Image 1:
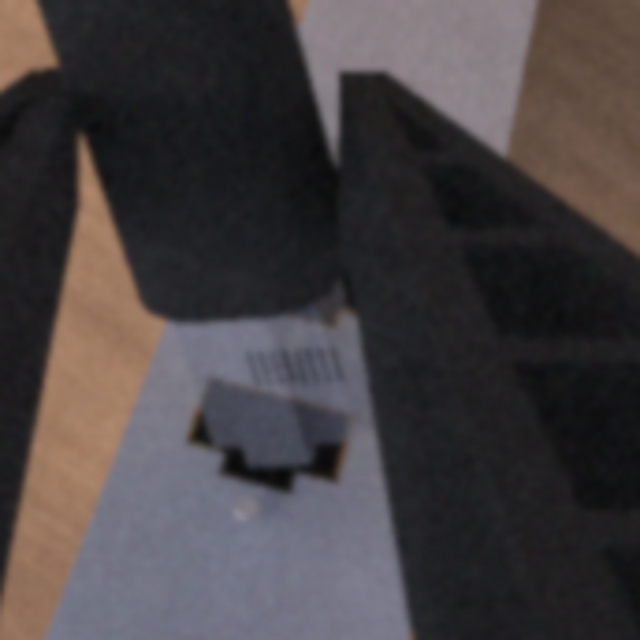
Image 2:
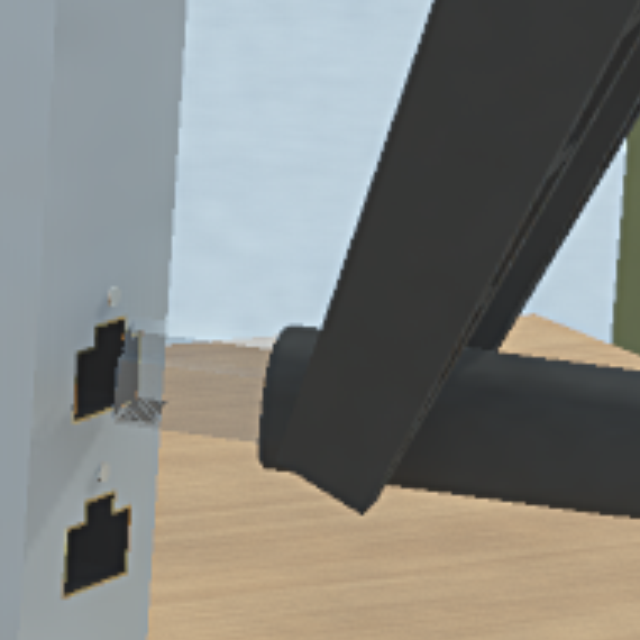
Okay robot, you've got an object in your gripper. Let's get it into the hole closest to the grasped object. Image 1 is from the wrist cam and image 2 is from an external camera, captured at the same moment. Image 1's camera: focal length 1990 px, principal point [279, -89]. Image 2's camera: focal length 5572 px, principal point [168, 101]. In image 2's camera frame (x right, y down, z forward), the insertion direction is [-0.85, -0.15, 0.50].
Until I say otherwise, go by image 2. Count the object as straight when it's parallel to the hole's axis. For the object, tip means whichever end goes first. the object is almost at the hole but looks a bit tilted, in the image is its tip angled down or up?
its tip is angled down.
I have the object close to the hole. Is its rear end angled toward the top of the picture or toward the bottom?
Top
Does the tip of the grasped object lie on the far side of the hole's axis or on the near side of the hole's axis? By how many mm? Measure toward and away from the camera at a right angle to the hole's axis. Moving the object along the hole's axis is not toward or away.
Near side, 2 mm
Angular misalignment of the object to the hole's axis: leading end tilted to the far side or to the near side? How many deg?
Near side, 22 deg
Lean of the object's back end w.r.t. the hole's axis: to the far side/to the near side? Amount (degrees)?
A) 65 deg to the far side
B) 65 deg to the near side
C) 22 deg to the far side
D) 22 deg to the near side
C
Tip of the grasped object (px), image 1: [293, 417]
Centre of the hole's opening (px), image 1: [271, 428]
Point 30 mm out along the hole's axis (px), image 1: [322, 145]
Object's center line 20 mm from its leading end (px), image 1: [230, 215]
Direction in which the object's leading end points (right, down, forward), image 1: [0.24, 0.86, 0.45]
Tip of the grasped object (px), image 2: [124, 375]
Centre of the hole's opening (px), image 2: [107, 377]
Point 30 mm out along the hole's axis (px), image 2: [365, 431]
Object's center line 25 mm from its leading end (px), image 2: [370, 408]
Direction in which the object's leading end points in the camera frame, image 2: [-0.98, -0.12, 0.14]
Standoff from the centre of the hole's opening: 3 mm
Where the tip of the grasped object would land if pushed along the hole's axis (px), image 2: [99, 370]
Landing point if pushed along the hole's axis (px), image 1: [288, 443]
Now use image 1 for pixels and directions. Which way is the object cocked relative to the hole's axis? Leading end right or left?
Right
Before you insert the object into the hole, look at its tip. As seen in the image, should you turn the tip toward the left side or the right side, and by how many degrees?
The left side, 22 degrees
